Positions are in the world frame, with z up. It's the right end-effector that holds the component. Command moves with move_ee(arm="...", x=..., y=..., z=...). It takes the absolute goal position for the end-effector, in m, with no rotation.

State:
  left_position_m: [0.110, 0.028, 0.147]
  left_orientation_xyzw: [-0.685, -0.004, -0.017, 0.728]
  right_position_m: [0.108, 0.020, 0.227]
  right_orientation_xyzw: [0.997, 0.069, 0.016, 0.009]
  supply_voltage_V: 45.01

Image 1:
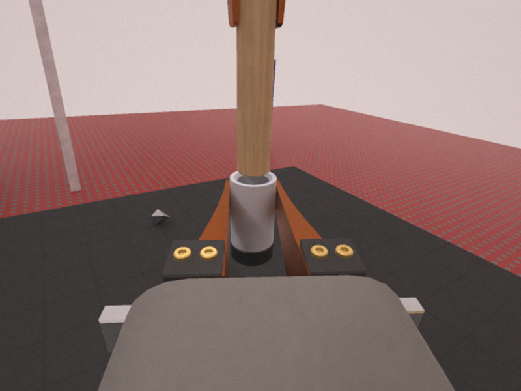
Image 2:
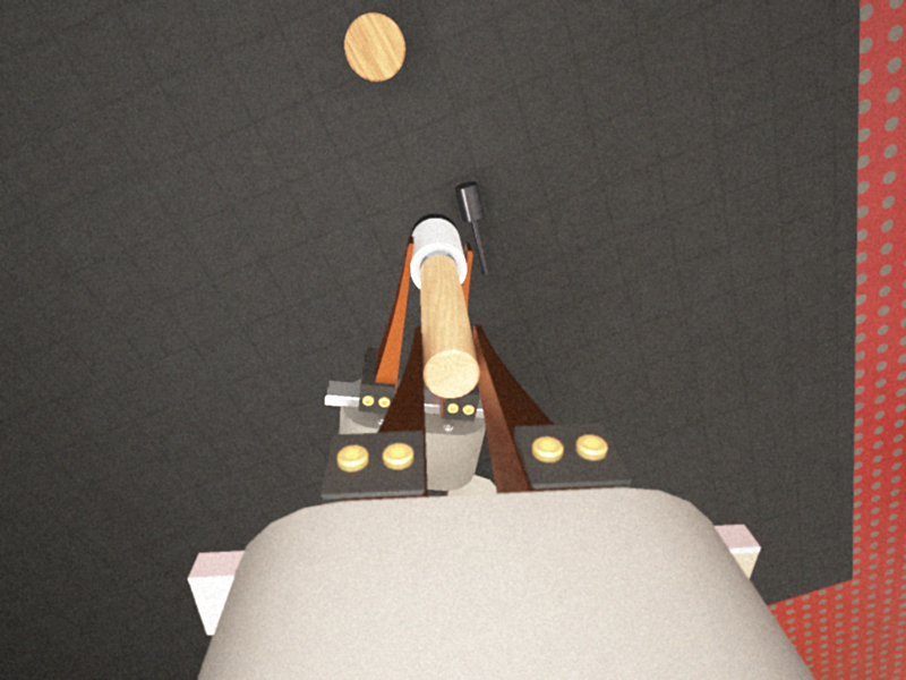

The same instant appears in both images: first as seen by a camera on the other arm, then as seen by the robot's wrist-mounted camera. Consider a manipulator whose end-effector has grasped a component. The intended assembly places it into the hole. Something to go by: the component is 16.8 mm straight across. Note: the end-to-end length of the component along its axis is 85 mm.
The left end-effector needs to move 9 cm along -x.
move_ee(arm="left", x=0.020, y=0.028, z=0.147)
